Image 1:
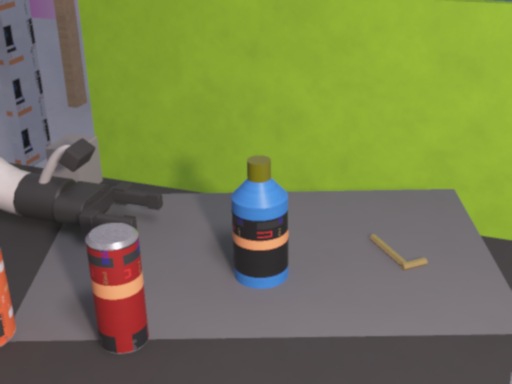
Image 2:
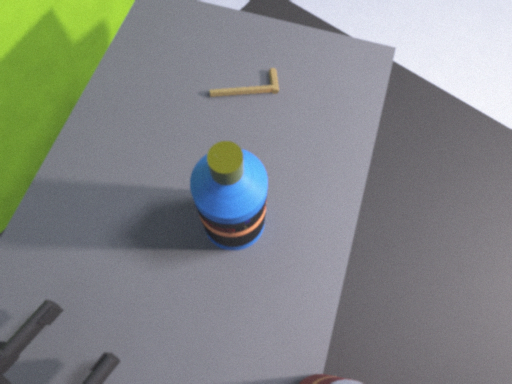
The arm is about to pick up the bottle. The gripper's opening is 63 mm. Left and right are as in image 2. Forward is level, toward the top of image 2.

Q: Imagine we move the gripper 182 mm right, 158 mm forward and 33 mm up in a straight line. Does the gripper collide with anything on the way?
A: Yes
